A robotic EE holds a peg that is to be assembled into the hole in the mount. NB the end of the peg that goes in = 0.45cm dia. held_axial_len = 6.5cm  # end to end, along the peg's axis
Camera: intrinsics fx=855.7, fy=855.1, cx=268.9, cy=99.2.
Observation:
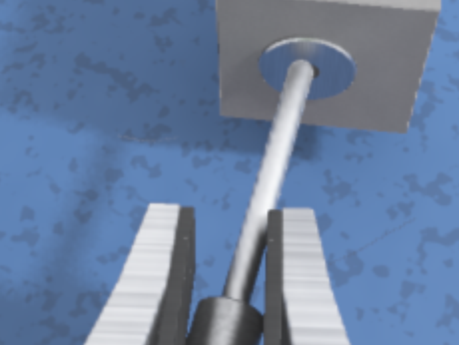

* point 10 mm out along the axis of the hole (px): (302, 115)
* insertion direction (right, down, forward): [0.10, -0.81, 0.58]

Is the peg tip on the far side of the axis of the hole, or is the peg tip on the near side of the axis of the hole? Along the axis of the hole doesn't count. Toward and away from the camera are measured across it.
near side

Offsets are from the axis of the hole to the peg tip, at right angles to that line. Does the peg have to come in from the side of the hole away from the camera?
No
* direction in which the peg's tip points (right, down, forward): [0.24, -0.79, 0.57]
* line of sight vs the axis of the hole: 52°

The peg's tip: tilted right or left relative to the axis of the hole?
right

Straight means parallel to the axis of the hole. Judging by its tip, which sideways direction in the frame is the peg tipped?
Right
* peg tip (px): (303, 63)
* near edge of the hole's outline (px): (308, 63)
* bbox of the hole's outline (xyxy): [294, 63, 320, 79]
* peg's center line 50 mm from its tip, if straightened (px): (275, 329)
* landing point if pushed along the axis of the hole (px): (303, 58)
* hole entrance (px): (307, 71)
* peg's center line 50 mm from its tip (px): (229, 321)
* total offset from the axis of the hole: 3.8 mm
